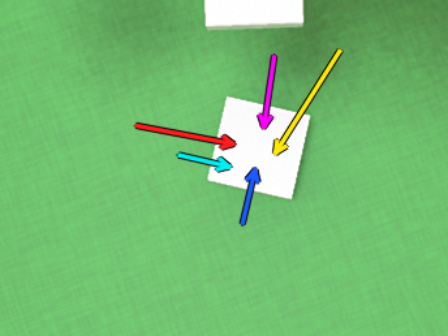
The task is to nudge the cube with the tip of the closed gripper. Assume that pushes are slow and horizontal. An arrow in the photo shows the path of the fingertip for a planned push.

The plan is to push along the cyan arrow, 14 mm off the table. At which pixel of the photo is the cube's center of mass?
(259, 150)

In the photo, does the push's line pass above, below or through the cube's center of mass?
Below it

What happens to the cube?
It slides, and turns counterclockwise by about 15° (seen from above).
